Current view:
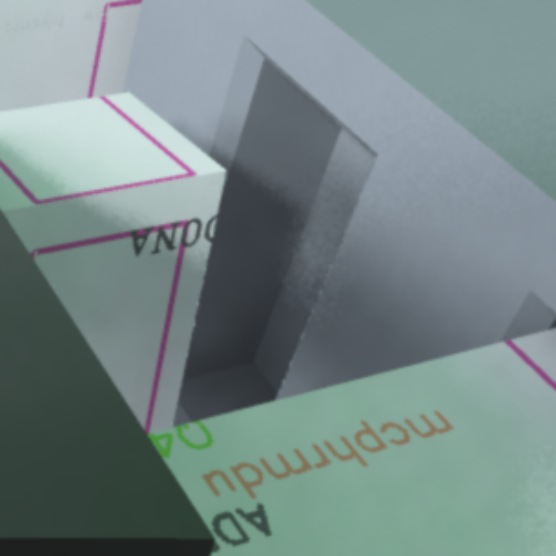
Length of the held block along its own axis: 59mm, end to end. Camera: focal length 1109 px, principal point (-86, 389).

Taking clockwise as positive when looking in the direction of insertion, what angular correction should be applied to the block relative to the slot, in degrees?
7°

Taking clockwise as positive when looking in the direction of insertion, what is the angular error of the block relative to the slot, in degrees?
-7°

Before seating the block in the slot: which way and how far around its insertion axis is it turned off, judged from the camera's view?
counterclockwise 7°

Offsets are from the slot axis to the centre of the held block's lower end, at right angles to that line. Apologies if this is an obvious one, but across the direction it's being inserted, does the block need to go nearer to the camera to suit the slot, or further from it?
further

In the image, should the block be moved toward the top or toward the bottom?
Top

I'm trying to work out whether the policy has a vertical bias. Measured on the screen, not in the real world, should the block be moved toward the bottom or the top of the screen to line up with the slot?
Top
